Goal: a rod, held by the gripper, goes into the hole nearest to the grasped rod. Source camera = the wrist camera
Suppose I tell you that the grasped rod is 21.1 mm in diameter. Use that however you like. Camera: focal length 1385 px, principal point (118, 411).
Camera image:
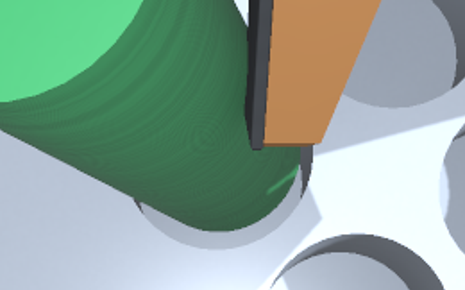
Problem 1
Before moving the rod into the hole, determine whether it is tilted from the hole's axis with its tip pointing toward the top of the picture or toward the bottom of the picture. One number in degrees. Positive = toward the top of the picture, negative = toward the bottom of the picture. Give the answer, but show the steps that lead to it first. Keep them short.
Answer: Tip at (219, 151)
50 mm back along its center line: (148, 80)
If it were straight, that would be at (214, 69)
The difference has a component of 9.2 px toward the bottom of the picture
At about 10.58 px/mm, that's 9.2 / 10.58 = 0.9 mm
Its rear end leans asin(0.9 / 50) = 1° that way, so its tip points toward the top of the picture
So: +1
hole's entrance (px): (217, 154)
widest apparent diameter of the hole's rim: 192 px
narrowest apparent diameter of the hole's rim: 188 px
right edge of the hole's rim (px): (313, 153)
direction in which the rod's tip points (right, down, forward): [0.21, -0.05, 0.98]
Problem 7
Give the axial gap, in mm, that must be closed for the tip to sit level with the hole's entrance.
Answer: Can't tell exactly when looking along the axis: probably 0 to 6 mm. A look from the side would settle it.
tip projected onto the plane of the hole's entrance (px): (220, 152)
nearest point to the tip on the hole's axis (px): (217, 152)
